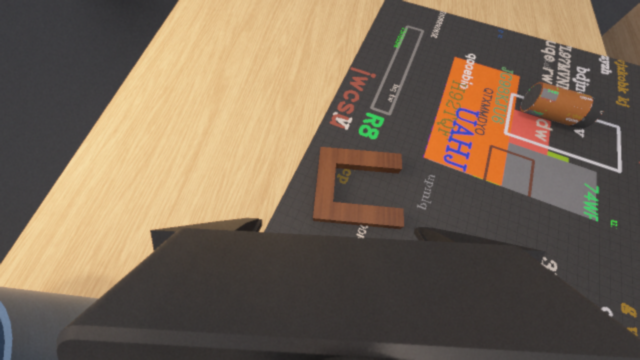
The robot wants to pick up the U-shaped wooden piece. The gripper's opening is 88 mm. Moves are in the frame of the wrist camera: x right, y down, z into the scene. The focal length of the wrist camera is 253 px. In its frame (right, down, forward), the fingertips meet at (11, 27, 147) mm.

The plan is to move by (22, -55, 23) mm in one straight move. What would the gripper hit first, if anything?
Nothing

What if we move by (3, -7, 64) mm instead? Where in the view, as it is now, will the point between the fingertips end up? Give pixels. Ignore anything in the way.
(336, 203)

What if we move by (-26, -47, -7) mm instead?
(292, 143)

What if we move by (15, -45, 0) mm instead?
(364, 149)

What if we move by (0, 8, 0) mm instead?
(338, 239)

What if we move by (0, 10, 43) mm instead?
(333, 229)

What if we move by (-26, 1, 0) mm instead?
(293, 227)

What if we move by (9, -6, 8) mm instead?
(352, 213)

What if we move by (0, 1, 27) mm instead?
(335, 220)
